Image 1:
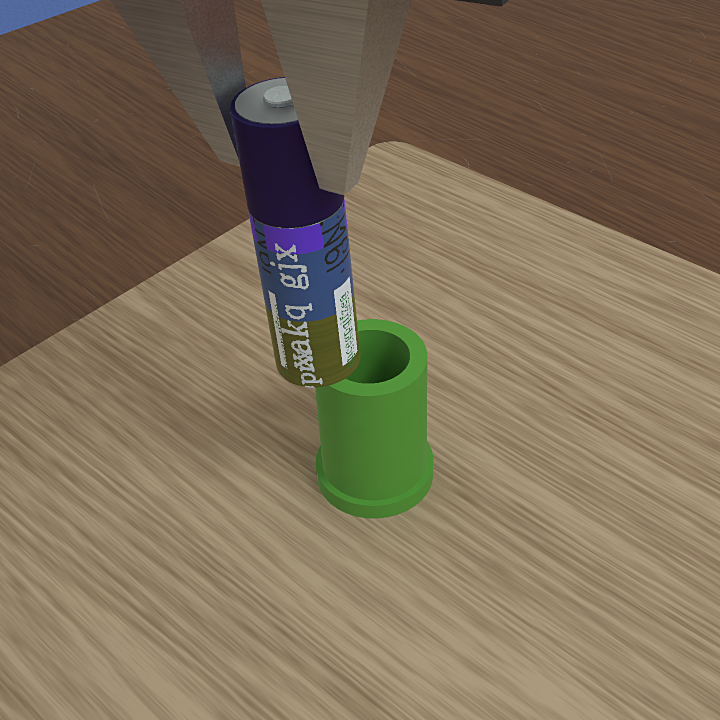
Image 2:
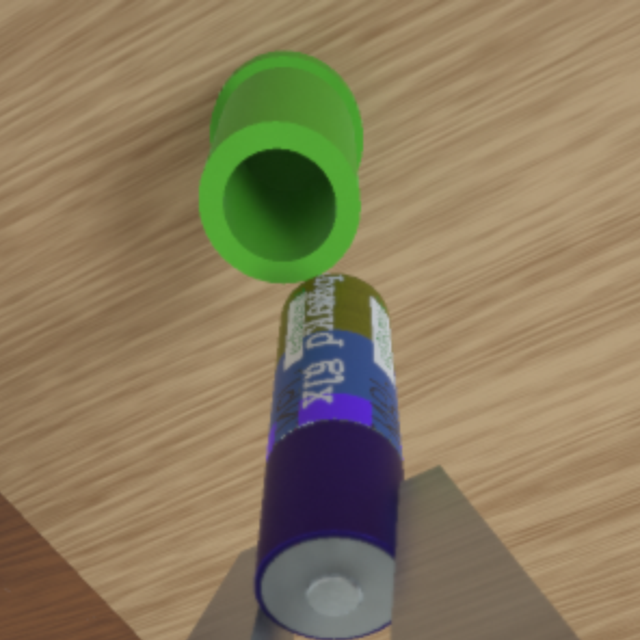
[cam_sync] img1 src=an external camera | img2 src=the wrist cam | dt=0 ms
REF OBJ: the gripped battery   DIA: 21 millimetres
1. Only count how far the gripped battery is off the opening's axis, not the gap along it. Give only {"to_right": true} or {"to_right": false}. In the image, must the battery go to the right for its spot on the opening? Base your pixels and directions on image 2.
{"to_right": false}

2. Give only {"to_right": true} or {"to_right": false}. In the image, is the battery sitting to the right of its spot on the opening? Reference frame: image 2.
{"to_right": true}

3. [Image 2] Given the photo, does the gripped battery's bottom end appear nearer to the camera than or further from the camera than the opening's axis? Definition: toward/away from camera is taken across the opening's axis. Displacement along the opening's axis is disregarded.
Further

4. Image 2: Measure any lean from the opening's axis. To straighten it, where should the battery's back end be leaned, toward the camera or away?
It should be leaned toward the camera.

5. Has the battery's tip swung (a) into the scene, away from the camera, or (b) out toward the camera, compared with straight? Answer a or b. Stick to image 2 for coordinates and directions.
b
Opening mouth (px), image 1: [369, 355]
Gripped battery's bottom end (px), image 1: [318, 359]
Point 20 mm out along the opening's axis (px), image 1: [367, 297]
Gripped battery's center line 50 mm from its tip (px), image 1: [293, 185]
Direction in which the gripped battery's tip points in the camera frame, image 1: [0.08, 0.74, 0.67]
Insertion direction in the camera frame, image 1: [0.04, 0.74, 0.67]
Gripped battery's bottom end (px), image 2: [335, 323]
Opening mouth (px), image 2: [280, 207]
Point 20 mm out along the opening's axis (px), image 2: [275, 249]
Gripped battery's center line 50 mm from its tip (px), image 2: [334, 492]
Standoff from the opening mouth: 1.4 cm
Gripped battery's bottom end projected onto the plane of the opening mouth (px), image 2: [334, 292]
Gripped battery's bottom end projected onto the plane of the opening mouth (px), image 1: [321, 398]

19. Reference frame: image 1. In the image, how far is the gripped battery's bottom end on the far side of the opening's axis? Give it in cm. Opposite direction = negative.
-1.5

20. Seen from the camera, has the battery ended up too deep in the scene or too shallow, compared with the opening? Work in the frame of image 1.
Too shallow

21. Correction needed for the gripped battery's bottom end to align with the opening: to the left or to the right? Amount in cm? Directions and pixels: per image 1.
Right, 1.3 cm
